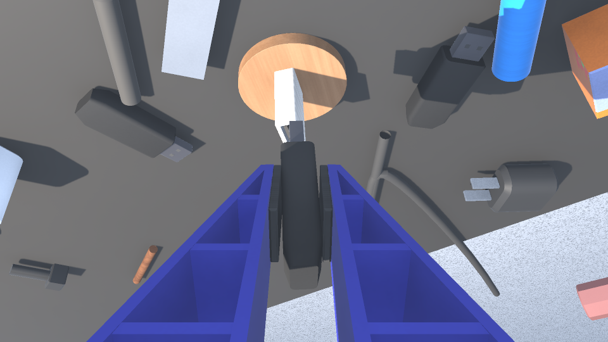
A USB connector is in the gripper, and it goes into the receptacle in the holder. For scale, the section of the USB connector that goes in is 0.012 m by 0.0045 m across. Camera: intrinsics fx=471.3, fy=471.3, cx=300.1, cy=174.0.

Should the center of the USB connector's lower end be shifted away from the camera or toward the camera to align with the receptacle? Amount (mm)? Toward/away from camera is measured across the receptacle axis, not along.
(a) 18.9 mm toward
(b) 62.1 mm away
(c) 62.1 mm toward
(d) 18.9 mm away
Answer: d
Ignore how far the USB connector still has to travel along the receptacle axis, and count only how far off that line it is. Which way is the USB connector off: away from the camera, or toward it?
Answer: toward
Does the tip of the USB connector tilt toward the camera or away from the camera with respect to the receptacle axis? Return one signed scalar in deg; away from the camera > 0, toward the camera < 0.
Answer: 5
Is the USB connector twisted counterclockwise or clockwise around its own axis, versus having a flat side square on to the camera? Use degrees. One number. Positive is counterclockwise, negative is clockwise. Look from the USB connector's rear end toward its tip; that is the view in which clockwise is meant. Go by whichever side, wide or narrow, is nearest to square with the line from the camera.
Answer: -2
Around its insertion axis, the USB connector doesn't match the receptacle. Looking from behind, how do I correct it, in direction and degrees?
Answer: Counter-clockwise by 14°
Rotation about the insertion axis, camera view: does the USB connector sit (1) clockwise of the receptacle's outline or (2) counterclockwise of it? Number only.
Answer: 1
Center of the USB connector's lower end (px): (296, 133)
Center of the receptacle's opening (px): (291, 135)
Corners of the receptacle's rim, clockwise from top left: (280, 126), (293, 123), (301, 143), (288, 146)
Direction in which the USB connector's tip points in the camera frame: [-0.04, -0.77, 0.64]
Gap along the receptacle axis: 14.8 mm
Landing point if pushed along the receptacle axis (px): (294, 100)
